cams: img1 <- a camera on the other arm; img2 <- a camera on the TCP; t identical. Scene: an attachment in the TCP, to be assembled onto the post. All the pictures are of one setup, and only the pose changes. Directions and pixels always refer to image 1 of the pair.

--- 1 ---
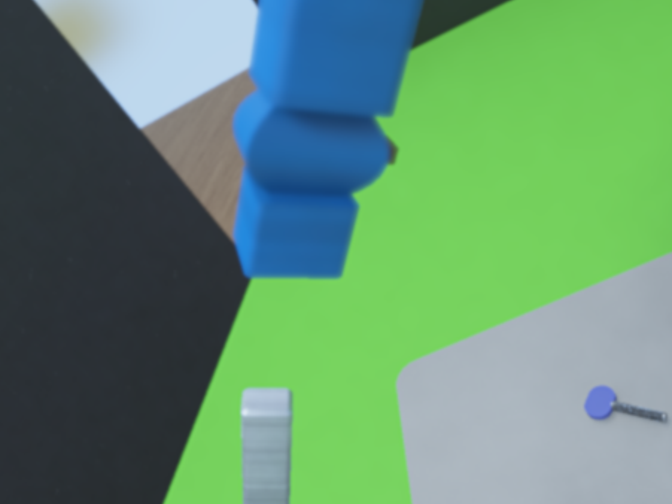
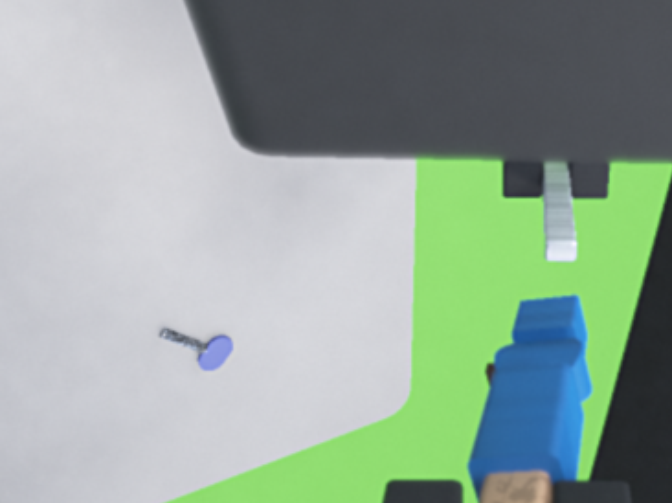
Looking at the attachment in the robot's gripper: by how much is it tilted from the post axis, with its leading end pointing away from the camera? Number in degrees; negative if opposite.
-0.2
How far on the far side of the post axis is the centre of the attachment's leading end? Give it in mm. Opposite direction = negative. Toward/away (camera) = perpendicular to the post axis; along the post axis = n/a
-0.1
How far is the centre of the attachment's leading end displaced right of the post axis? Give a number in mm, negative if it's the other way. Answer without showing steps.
+1.9

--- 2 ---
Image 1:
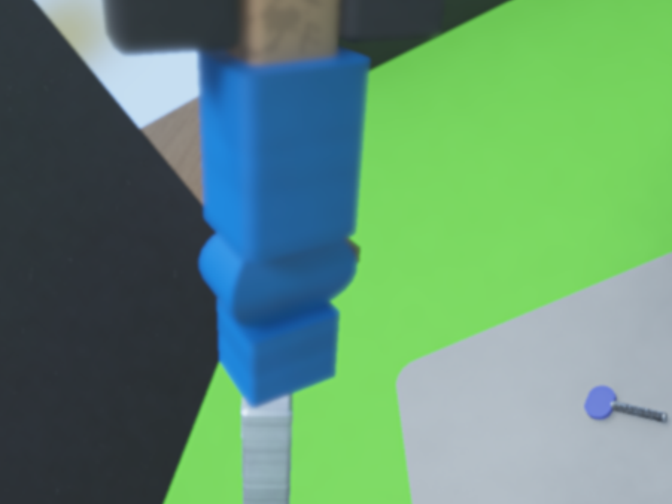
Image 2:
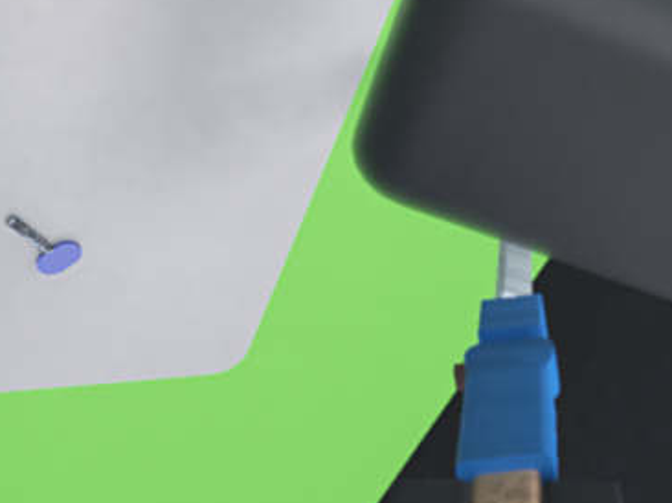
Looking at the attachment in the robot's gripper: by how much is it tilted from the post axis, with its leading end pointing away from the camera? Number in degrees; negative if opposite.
0.0
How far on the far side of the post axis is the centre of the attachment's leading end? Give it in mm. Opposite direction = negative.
-3.9
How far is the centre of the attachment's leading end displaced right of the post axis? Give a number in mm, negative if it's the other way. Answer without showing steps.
+1.1

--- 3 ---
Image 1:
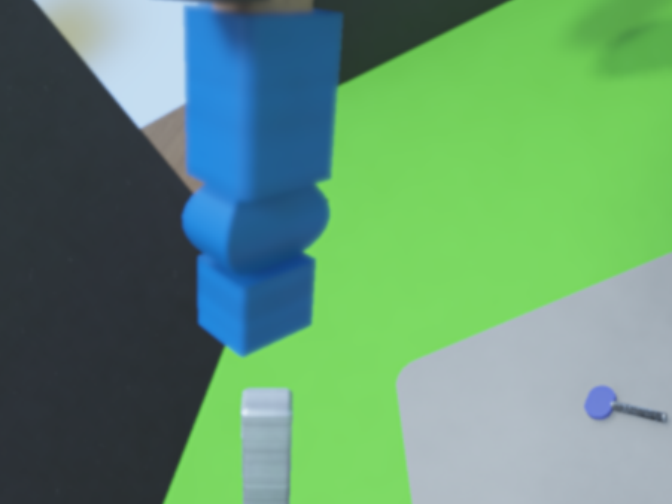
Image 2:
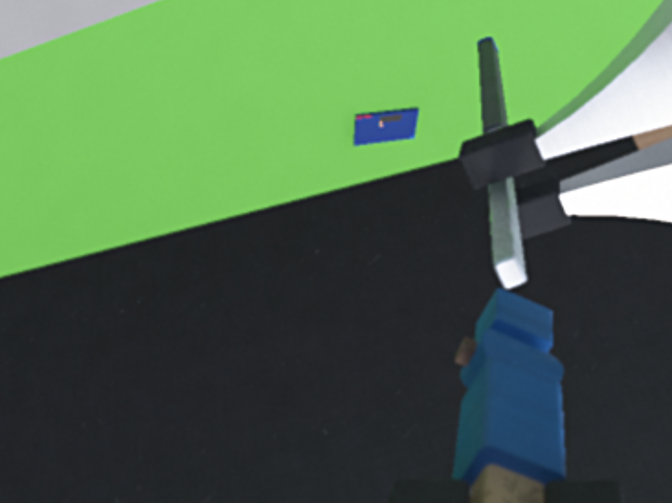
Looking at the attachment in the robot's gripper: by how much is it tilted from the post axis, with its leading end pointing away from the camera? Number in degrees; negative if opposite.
-4.6
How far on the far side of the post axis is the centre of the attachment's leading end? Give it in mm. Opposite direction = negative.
+0.6
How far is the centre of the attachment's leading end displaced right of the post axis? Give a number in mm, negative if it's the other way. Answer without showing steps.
-1.4

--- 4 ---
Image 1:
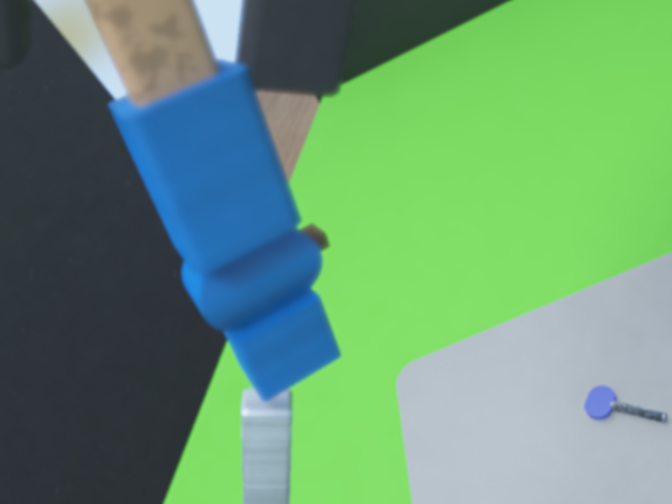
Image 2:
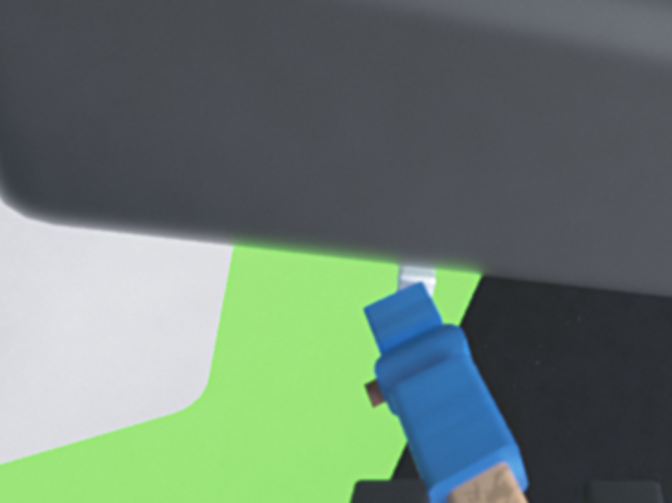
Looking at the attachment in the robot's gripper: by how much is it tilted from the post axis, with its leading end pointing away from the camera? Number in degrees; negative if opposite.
-0.8
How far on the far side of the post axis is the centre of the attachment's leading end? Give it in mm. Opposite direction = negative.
+0.1
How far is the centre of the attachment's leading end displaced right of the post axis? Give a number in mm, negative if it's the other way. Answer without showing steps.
+2.6

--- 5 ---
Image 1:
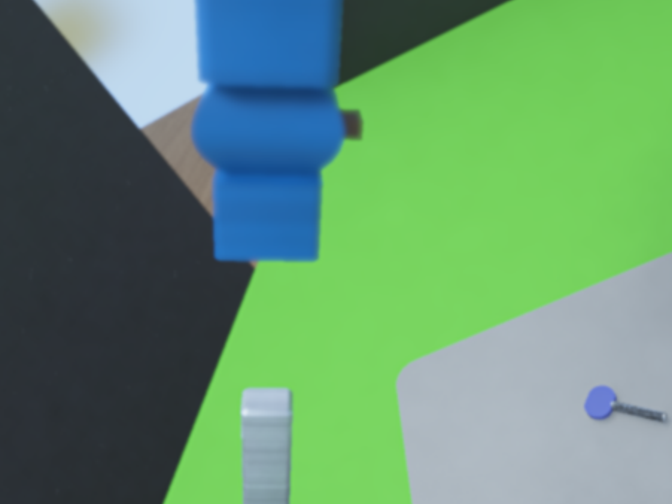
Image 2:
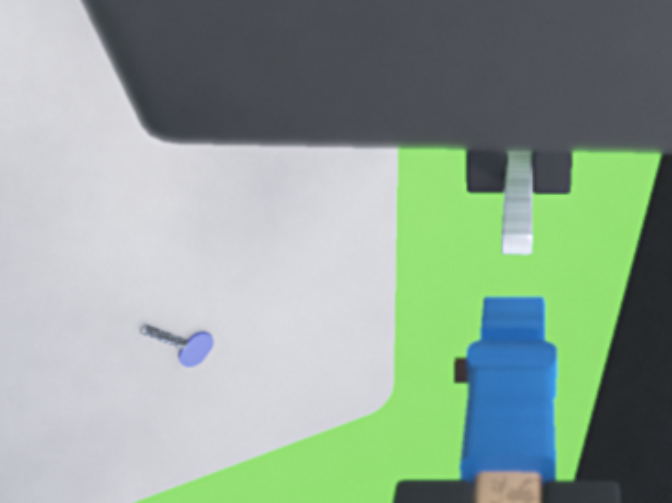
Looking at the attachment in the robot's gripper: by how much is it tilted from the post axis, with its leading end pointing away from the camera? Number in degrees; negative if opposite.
0.0
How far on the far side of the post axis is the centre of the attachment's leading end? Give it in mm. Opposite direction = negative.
0.0
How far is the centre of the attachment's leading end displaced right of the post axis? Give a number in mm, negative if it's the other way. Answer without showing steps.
0.0
